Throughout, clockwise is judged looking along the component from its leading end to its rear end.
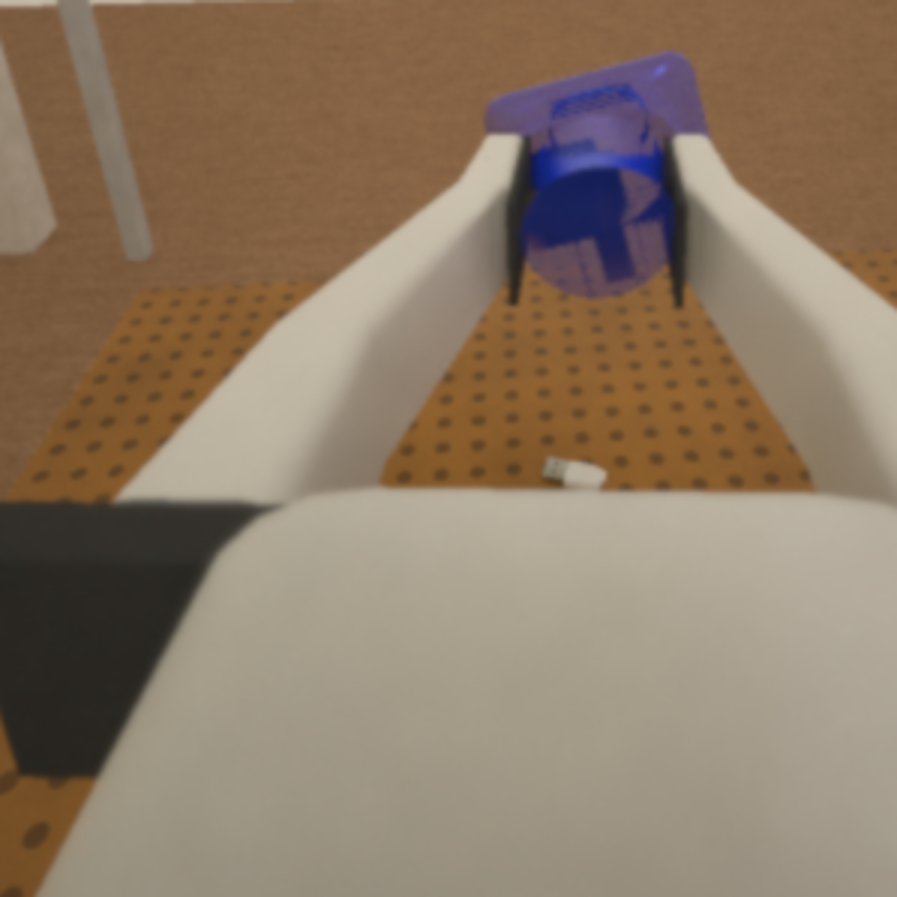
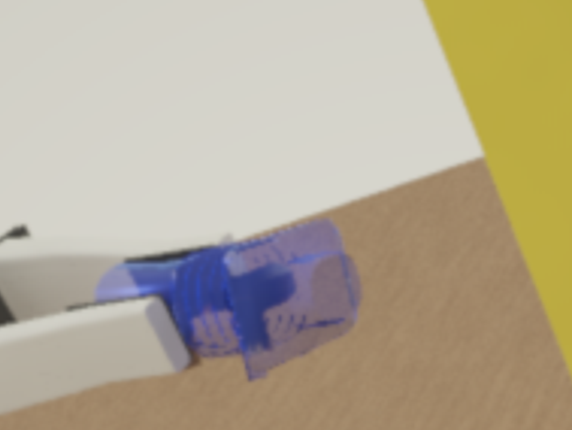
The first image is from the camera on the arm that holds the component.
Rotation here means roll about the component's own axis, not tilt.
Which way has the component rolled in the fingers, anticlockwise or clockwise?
Clockwise
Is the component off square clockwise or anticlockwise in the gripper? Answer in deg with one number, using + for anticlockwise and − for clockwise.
-15
